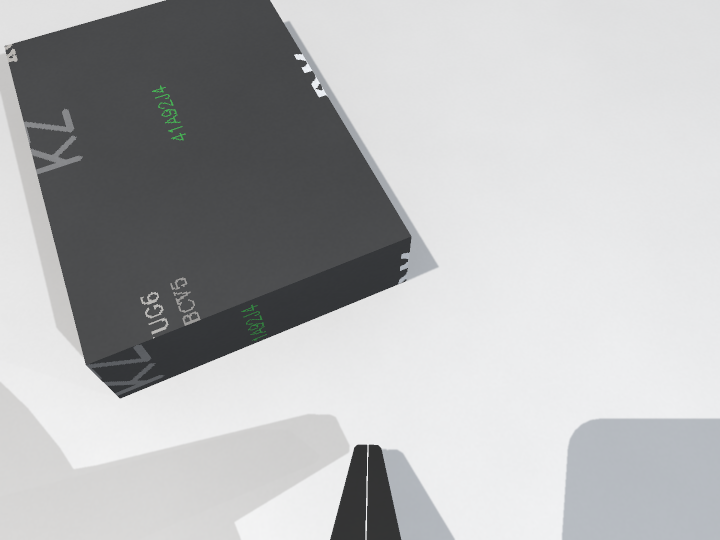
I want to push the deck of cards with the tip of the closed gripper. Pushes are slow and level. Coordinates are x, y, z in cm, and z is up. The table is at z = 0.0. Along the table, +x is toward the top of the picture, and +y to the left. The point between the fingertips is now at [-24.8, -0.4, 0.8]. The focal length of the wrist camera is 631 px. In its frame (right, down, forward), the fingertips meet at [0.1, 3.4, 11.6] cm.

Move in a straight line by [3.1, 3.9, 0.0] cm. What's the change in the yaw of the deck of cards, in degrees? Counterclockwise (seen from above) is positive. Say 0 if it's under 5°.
-9

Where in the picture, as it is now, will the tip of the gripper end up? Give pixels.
[180, 304]

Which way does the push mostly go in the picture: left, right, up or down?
left

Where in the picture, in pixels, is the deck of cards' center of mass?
[196, 158]
